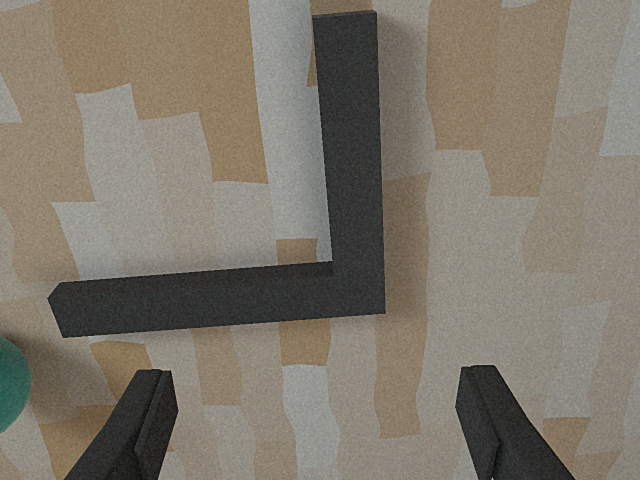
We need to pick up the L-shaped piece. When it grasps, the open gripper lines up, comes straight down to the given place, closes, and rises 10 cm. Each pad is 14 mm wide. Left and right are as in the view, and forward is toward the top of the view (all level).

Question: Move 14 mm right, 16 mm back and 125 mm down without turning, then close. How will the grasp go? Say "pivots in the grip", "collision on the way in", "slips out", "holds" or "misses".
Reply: holds

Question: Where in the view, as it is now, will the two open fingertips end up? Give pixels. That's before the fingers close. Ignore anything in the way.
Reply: (269, 225) and (417, 223)

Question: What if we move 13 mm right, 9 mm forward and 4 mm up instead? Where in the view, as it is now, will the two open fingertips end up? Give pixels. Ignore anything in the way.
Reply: (223, 371) and (523, 368)

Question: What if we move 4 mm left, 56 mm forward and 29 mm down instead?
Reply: (155, 138) and (439, 135)

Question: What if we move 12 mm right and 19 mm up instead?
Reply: (208, 451) and (531, 447)

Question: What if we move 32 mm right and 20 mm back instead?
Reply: (302, 444) and (564, 440)

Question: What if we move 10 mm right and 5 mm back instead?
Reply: (216, 404) and (493, 401)

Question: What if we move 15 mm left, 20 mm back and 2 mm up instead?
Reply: (128, 453) and (395, 450)

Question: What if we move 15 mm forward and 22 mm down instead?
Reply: (186, 291) and (445, 288)
